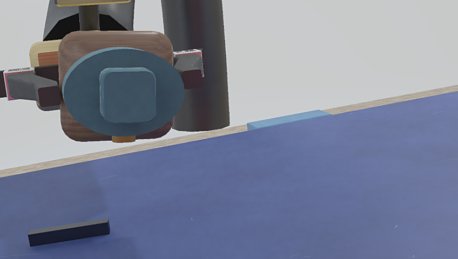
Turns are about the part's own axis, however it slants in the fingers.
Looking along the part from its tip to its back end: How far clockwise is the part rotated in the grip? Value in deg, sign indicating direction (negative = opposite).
6
